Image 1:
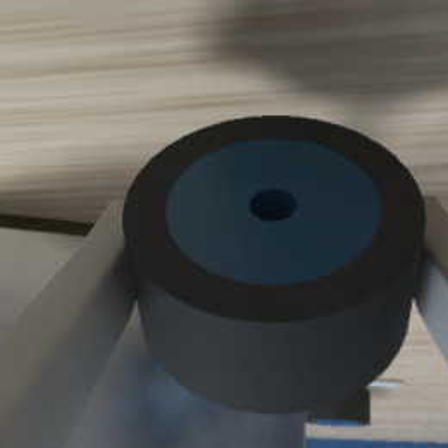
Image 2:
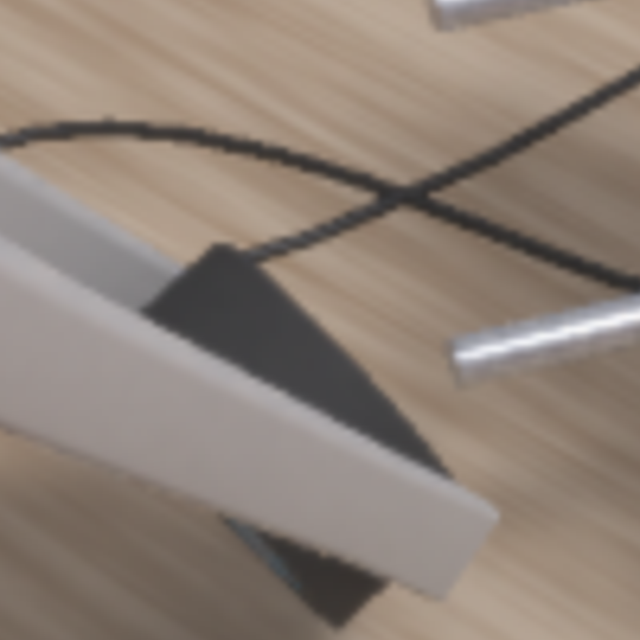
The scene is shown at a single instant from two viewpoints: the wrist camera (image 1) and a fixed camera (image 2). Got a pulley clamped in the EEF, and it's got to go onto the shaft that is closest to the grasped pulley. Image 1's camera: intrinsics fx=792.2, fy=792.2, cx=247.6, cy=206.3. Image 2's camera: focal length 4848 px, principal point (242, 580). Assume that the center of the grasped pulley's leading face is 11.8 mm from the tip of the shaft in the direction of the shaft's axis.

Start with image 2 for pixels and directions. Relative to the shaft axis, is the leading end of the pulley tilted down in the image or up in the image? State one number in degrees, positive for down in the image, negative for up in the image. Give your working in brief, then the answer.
Leading end at (344, 373)
10 mm back along its center line: (278, 435)
If it were straight, that would be at (257, 393)
The difference has a component of 45.4 px down in the image
At about 9.17 px/mm, that's 45.4 / 9.17 = 5.0 mm
Its back end leans asin(5.0 / 10) = 30° that way, so its leading end points up in the image
=> -30
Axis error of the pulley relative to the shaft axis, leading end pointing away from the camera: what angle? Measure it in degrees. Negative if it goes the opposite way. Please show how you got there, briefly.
If it were straight, the pulley would be seen about 78° from end-on
It's seen about 85° from end-on
Its back end leans 85 - 78 = 7° away from the camera, so its leading end points toward the camera
=> -7
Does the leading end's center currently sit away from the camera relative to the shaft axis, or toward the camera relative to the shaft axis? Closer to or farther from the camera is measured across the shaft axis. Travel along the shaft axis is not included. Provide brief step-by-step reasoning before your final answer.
Image 2: leading end at (344, 373), shaft at (453, 364)
Image 1: leading end at (274, 301), shaft at (246, 311)
Let g be the gap along the axis, d the offset away from image 2's camera, and s the offset downward in image 2
s ≈ -1.8 mm
In image 2 it looks 11.8 mm out along the axis: 0.97 g + 0.23 d = 11.8
In image 1 it looks 3.9 mm out along the axis: 0.27 g + 0.93 d + 0.26 s = 3.9
Solving: g = 11.9 mm, d = 1.3 mm
=> away
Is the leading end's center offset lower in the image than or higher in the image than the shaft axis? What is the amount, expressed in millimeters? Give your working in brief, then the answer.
Leading end at (344, 373), shaft at (453, 364)
Gap along the axis ≈ 11.8 mm
Pushed straight on, it lands at (447, 349)
Its miss has a component of 16.0 px up in the image
Scale that way ≈ 9.12 px/mm
Offset = 16.0 / 9.12 = 1.8 mm
=> higher, 1.8 mm
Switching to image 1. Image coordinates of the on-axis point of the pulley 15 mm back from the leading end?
(273, 230)
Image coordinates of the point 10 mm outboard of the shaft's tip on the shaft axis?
(258, 298)
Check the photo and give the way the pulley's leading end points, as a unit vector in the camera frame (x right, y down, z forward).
[0.03, 0.73, 0.68]
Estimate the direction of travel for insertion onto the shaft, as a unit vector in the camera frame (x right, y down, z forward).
[-0.18, 0.33, 0.93]
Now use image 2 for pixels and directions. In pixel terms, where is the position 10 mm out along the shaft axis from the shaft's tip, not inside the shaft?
(366, 384)
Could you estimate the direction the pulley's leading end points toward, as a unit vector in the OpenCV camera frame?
[0.73, -0.68, 0.05]
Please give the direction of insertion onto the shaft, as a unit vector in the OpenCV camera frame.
[0.96, -0.23, 0.18]
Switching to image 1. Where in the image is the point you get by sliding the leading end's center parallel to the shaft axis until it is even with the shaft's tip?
(258, 316)
